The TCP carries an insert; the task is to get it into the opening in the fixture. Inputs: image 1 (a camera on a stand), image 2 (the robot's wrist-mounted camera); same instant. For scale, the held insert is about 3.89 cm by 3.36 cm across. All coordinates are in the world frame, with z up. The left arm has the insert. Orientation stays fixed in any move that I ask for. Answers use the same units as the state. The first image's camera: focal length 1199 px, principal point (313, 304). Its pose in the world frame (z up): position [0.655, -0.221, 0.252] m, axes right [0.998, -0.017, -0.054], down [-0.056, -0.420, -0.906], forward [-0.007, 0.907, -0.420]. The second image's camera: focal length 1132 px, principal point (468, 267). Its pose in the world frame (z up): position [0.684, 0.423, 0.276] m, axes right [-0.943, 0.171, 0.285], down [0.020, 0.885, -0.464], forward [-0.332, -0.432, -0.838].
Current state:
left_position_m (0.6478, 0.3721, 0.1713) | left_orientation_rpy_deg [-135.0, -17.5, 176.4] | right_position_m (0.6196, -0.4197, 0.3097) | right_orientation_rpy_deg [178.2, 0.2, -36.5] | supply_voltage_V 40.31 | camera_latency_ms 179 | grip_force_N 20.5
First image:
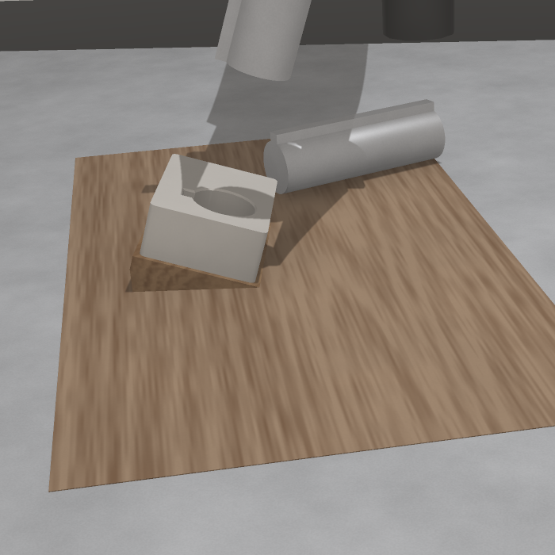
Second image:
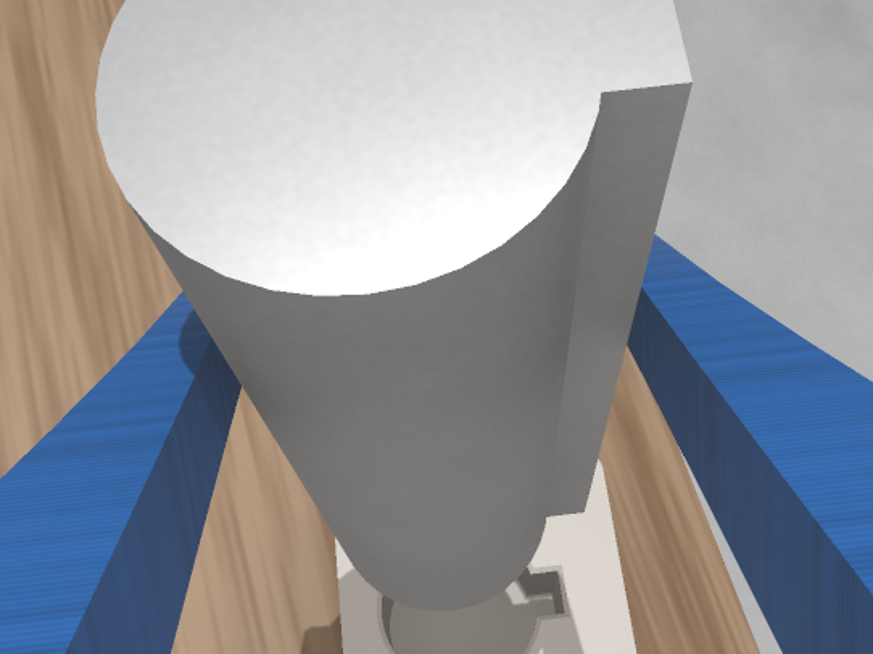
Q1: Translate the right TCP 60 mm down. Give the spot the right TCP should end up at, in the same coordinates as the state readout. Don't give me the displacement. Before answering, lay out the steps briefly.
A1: Now at (0.6196, -0.4197, 0.3097)
Move by (0.0000, 0.0000, -0.0600)
x: 0.6196 + 0.0000 = 0.6196
y: -0.4197 + 0.0000 = -0.4197
z: 0.3097 - 0.0600 = 0.2497
Answer: (0.6196, -0.4197, 0.2497)
